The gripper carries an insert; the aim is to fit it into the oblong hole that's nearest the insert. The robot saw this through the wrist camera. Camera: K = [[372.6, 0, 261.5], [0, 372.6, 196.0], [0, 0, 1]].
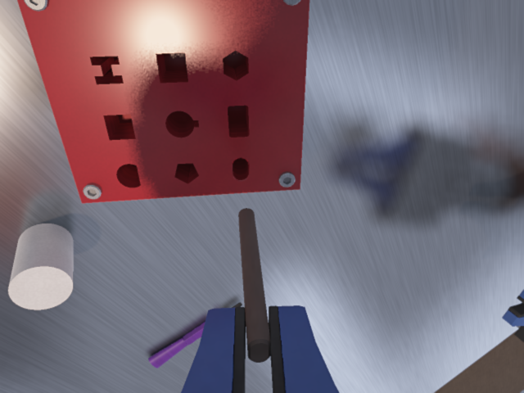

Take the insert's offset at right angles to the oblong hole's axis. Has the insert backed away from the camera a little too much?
Yes
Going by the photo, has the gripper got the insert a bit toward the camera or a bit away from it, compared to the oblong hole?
A bit away from the camera, 1.9 mm.
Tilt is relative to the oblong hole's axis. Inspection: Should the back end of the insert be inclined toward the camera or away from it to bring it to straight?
The back end should be inclined 2.8° toward the camera.
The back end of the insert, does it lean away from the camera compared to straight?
Yes
